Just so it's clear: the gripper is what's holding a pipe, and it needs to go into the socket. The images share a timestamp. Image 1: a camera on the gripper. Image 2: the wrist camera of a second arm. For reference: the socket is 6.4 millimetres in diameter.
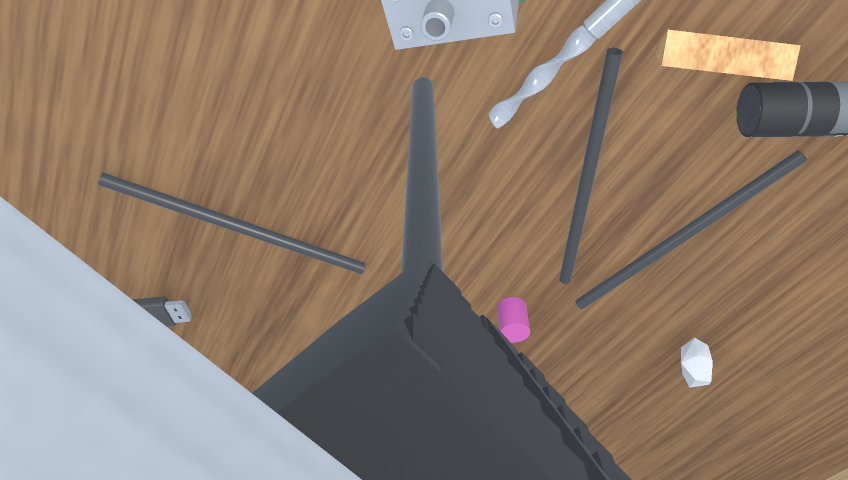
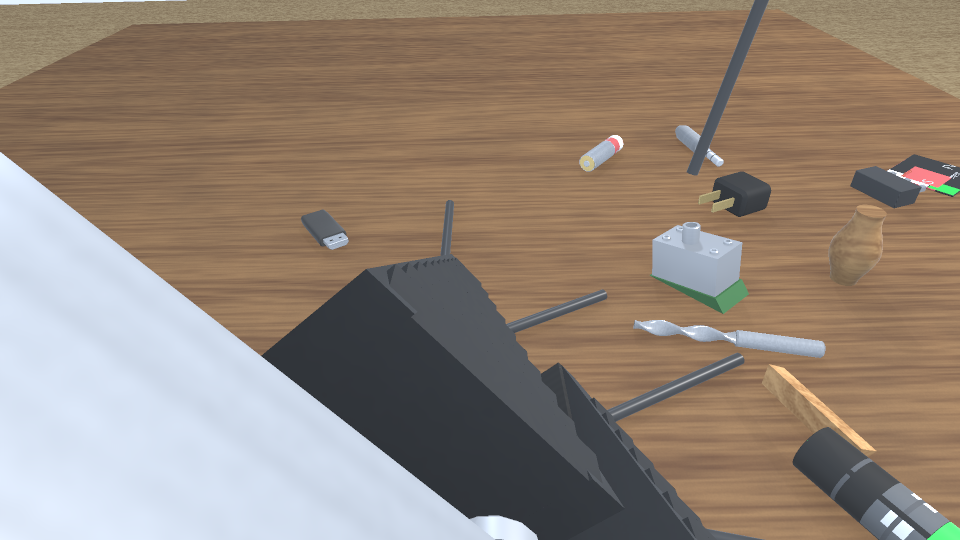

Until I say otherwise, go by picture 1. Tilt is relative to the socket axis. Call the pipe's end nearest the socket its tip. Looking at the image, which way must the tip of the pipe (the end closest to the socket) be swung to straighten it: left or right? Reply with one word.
right
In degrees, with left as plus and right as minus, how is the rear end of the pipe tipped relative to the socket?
-4.0°
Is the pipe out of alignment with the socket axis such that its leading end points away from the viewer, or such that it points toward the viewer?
Away
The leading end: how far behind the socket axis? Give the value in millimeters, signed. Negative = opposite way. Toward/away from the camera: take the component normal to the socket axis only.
2.0
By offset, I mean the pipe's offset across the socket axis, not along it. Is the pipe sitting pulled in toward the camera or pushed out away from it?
Pushed out away from the camera, 2.0 mm.
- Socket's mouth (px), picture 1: (435, 27)
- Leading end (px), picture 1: (423, 88)
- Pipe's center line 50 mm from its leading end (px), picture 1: (422, 149)
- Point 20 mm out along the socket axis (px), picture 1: (425, 60)
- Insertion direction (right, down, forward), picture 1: [0.15, -0.70, 0.69]
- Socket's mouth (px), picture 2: (691, 224)
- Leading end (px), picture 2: (692, 173)
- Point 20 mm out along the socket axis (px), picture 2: (693, 191)
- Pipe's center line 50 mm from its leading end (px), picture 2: (730, 78)
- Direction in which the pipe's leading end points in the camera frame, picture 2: [-0.21, 0.86, 0.46]
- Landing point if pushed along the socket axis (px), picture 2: (689, 226)
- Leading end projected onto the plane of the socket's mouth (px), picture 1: (438, 34)
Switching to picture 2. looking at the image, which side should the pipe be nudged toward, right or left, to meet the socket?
right
